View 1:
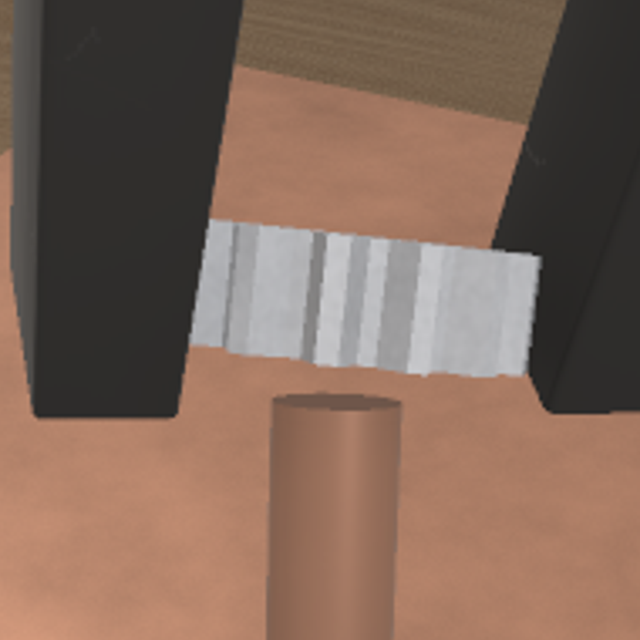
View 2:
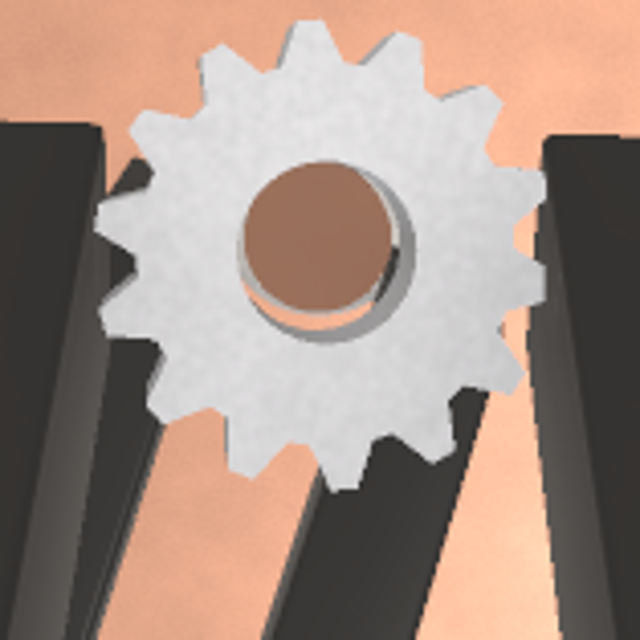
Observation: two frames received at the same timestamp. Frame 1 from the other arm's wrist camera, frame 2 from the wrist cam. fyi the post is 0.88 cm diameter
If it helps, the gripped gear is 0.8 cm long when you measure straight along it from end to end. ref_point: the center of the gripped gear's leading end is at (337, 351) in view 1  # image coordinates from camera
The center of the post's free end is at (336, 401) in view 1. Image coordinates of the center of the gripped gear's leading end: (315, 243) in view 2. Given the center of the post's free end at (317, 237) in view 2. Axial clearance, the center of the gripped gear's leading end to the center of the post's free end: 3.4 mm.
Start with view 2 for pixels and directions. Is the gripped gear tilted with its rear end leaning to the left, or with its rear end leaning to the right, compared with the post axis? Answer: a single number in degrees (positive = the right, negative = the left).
5

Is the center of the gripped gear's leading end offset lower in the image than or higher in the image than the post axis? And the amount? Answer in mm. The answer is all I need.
0.2 mm lower

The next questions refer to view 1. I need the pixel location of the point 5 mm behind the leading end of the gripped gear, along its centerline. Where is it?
(346, 275)

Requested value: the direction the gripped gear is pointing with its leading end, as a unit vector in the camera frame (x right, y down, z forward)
[-0.11, 0.98, 0.19]

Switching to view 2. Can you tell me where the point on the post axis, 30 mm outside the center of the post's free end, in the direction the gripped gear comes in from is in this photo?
(315, 272)

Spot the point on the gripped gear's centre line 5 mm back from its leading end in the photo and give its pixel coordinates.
(322, 249)

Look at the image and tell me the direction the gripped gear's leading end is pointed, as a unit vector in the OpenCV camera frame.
[-0.07, 0.11, 0.99]

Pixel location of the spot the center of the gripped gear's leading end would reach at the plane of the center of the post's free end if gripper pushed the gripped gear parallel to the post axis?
(316, 240)

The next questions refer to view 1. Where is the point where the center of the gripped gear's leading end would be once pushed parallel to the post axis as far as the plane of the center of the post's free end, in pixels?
(336, 402)

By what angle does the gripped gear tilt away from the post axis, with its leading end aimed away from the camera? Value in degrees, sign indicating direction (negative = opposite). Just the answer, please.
-1
